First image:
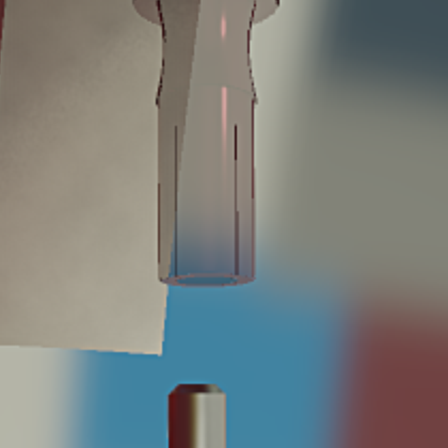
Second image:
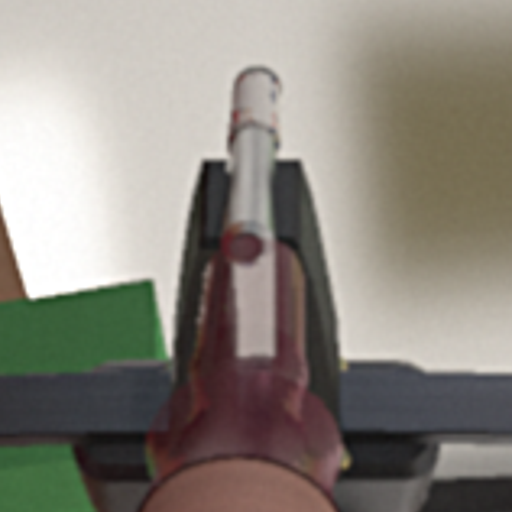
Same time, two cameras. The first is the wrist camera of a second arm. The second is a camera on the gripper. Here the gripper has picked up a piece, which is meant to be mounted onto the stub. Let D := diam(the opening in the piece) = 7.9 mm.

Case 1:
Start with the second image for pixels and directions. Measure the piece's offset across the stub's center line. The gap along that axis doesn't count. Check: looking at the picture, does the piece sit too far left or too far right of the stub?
Too far right
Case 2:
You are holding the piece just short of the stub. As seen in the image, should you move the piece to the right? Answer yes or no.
No
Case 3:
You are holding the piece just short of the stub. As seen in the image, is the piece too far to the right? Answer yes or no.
Yes
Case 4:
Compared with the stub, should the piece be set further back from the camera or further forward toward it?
Further back
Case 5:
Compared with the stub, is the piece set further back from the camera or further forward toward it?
Further forward
